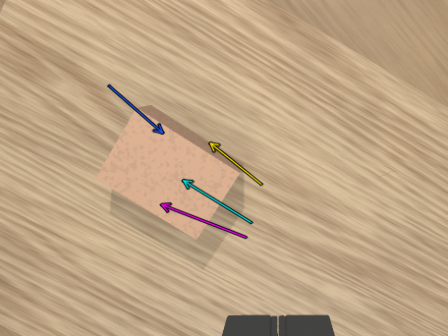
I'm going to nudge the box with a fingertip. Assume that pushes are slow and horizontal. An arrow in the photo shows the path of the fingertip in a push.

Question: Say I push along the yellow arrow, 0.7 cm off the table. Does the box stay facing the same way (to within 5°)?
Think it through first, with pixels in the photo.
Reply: The push goes from (261, 184) to (210, 143).
In the photo, it goes mostly left.
The center of mass is at (173, 170).
The push's line passes above the center of mass.
Pushing left, above the center of mass, turns it counterclockwise.
Answer: No
